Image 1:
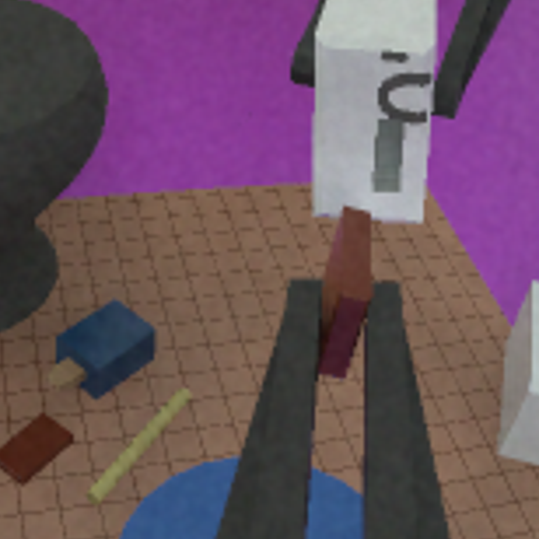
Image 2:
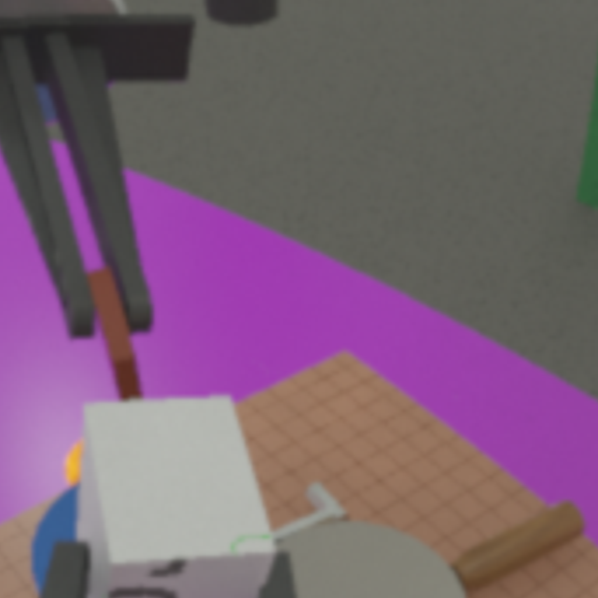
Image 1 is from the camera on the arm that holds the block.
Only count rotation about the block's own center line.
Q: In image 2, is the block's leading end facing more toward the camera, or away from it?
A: Toward
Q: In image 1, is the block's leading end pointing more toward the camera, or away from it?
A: Away
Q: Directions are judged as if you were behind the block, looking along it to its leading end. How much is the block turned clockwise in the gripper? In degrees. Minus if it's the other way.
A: 12.4
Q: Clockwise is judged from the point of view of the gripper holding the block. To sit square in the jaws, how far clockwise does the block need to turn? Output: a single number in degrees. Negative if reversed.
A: -12.4
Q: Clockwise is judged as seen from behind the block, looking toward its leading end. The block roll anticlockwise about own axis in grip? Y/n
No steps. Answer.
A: No
